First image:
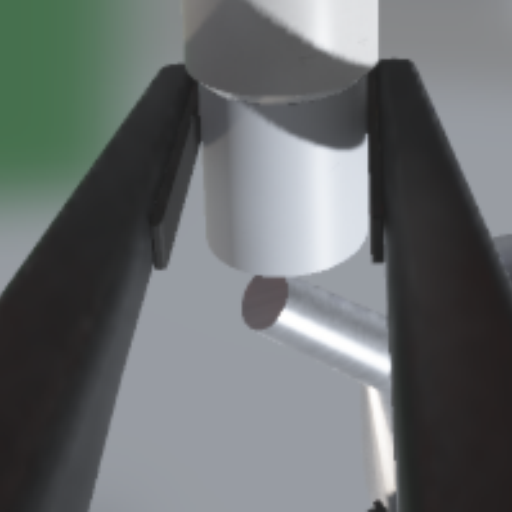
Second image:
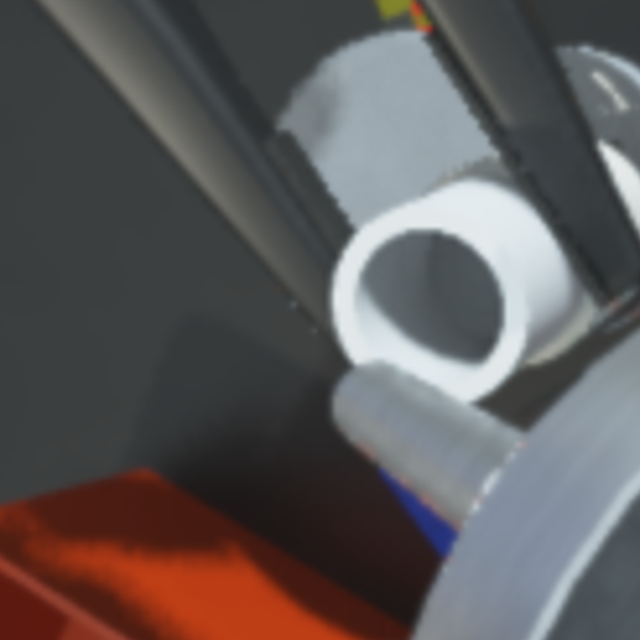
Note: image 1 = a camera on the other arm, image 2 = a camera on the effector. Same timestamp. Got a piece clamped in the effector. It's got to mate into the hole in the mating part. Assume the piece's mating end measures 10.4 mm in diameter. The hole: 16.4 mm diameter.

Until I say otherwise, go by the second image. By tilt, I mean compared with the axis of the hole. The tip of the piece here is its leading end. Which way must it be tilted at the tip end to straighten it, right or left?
right

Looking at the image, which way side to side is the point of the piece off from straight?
Left

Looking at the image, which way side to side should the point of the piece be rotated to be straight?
Right

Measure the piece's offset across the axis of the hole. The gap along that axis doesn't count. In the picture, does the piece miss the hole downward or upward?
It misses downward in the picture.

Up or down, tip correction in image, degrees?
Down 4°
